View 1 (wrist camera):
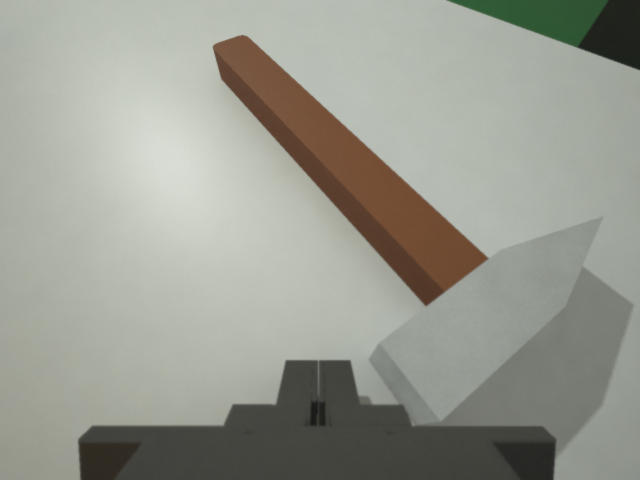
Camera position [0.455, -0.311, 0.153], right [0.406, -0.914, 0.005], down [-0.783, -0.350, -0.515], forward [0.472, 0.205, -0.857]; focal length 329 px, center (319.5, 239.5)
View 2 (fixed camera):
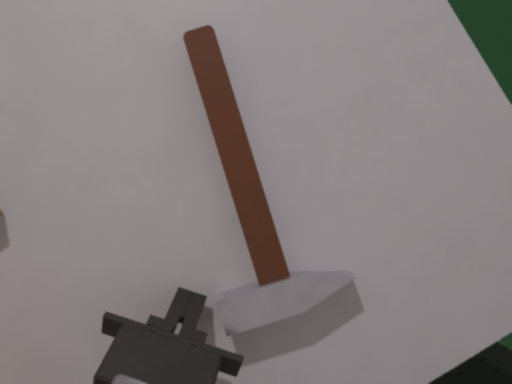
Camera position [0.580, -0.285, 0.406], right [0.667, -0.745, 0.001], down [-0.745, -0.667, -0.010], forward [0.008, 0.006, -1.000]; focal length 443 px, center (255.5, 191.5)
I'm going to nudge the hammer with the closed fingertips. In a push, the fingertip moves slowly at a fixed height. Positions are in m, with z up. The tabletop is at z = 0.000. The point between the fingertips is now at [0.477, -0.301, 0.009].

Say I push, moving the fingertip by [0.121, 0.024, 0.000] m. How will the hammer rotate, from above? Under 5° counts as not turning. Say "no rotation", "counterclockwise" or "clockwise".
clockwise

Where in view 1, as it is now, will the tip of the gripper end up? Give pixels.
[363, 158]

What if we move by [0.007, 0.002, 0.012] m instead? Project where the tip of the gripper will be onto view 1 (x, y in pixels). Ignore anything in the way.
[320, 346]
